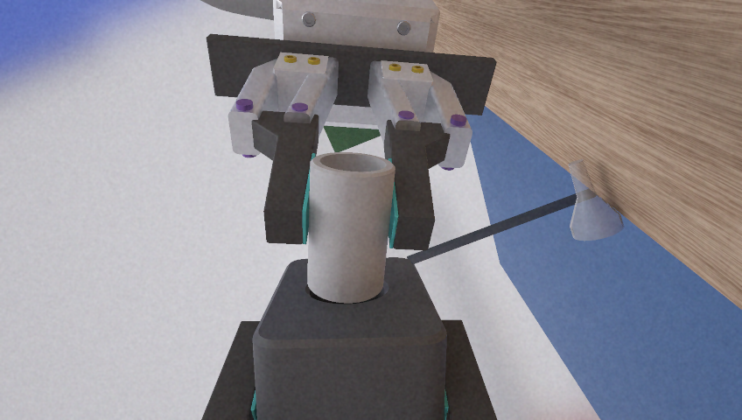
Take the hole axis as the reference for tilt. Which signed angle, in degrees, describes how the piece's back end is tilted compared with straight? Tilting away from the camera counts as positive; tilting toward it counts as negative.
-11°

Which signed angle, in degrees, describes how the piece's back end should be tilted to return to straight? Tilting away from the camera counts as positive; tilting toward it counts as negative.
+11°

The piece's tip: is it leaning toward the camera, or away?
away

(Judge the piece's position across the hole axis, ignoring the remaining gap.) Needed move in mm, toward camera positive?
-2 mm

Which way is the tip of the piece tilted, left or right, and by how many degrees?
Left, 4 degrees
